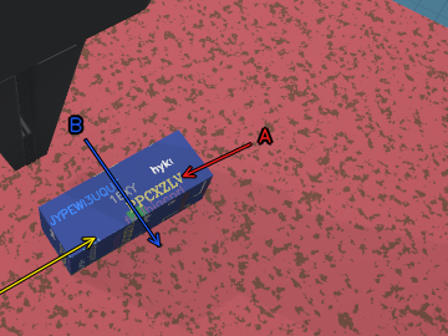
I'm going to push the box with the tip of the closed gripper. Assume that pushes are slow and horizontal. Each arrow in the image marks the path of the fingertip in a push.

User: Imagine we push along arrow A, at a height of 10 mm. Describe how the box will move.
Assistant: It slides along with almost no turn.
